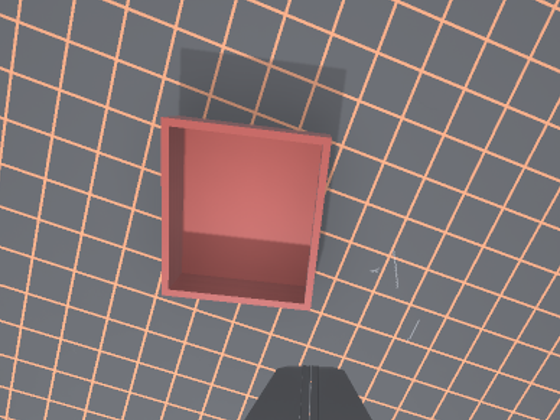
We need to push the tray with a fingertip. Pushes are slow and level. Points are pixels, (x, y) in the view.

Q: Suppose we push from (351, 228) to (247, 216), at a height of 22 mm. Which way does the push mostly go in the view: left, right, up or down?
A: left

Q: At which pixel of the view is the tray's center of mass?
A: (246, 213)

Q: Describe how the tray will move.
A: It slides along with almost no turn.
